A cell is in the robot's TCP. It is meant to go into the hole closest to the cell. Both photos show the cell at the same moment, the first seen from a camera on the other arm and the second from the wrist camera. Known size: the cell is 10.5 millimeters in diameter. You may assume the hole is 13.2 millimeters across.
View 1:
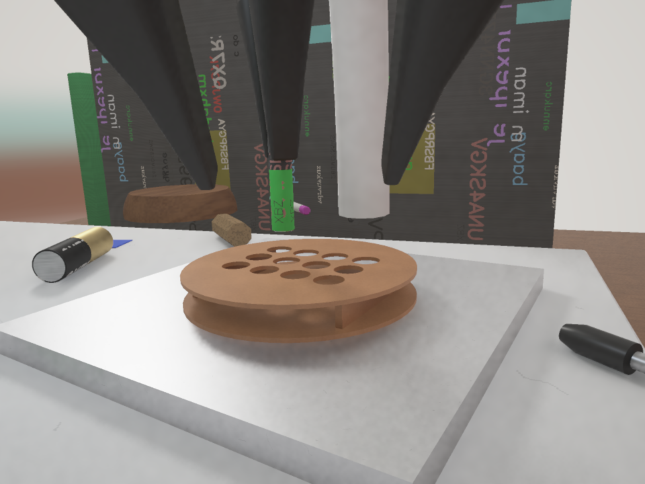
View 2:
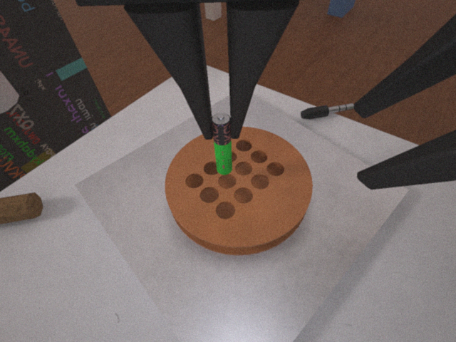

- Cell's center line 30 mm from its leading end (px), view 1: x=280, y=165
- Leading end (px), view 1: x=283, y=229
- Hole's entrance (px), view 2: x=227, y=181
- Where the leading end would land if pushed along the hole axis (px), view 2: x=225, y=181
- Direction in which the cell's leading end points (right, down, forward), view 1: [0.03, 0.97, 0.23]
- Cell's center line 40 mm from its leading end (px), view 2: x=221, y=124
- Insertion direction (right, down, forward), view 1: [0.03, 0.97, 0.23]
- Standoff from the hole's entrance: 14.8 mm
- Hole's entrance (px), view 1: x=286, y=260
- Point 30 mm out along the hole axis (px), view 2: x=225, y=153
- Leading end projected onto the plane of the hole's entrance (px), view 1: x=284, y=260
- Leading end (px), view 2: x=224, y=169

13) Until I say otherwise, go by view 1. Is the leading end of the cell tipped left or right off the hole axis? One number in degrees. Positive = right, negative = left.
0
